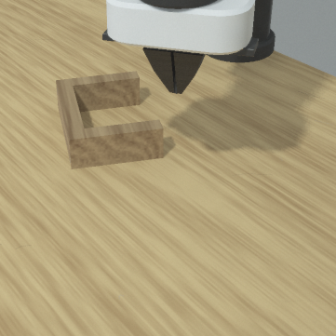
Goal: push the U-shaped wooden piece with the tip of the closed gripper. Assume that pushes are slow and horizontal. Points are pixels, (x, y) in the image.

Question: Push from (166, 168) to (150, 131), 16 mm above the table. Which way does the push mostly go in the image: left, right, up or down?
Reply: up

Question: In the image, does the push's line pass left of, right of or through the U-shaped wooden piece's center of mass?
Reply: Right of it

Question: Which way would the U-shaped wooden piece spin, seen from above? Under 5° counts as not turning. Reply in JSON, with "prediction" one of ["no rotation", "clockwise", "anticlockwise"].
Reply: {"prediction": "anticlockwise"}
